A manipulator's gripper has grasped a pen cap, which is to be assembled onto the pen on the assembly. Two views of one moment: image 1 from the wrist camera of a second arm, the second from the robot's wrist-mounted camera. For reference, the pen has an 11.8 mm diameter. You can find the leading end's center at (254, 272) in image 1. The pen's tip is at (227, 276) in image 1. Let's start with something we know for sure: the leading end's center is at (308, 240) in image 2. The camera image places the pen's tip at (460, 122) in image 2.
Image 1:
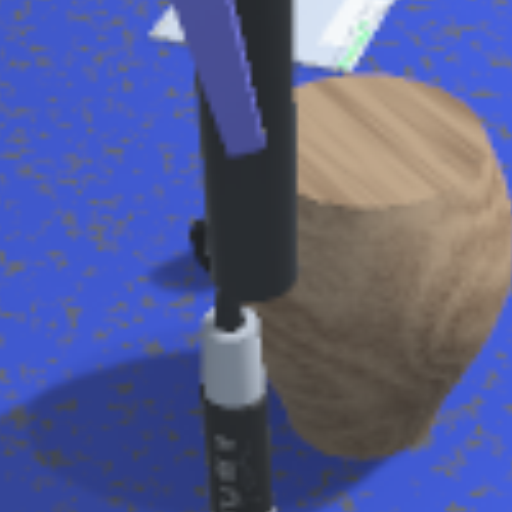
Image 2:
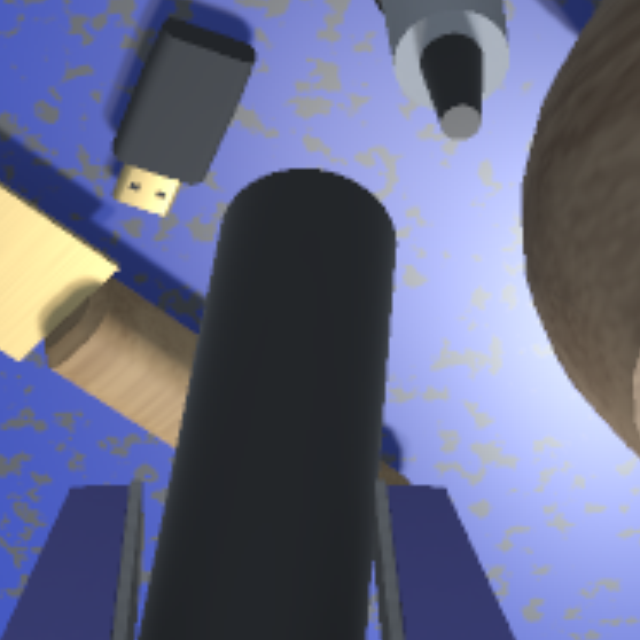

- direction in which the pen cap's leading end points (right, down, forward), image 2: [0.10, -0.67, 0.73]
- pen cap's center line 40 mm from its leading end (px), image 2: (259, 590)

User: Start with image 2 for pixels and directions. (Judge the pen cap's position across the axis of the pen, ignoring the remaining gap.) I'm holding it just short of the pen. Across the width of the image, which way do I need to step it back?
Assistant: To the right.

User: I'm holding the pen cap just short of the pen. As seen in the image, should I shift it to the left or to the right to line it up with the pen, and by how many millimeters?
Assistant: To the right, 14.0 mm
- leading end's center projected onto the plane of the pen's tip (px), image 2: (305, 171)
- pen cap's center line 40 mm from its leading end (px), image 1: (244, 60)
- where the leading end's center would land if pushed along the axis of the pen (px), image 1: (256, 322)

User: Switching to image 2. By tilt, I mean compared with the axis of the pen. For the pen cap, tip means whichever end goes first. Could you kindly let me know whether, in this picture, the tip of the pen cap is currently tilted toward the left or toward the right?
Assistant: The tip is tilted toward the right.
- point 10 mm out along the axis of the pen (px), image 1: (223, 227)

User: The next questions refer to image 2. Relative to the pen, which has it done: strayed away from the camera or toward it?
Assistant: away

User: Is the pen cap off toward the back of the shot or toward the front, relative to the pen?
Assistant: Toward the back
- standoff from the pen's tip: 10.2 mm
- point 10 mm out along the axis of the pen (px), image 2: (471, 189)

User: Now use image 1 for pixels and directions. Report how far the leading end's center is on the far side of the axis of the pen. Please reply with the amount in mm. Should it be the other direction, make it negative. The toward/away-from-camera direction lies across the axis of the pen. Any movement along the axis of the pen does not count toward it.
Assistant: -13.5

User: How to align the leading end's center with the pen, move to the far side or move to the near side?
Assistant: far side
